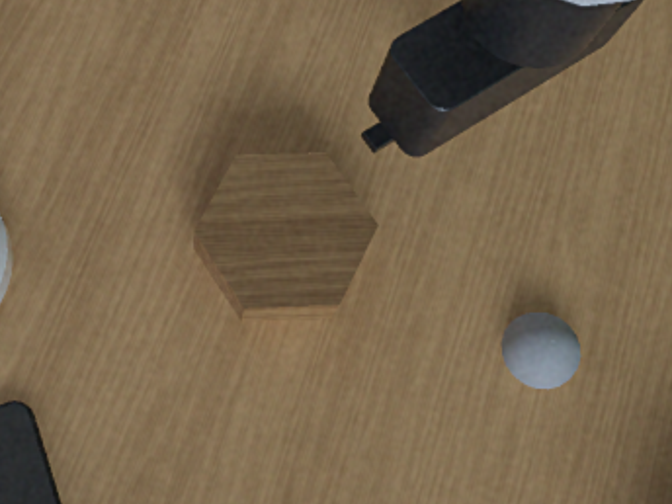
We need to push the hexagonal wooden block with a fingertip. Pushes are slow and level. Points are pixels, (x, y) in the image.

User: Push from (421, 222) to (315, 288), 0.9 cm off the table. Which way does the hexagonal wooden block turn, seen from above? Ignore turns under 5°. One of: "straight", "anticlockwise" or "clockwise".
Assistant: clockwise

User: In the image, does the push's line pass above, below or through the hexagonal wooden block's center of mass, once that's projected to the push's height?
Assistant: Below it

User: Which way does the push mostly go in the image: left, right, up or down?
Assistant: left
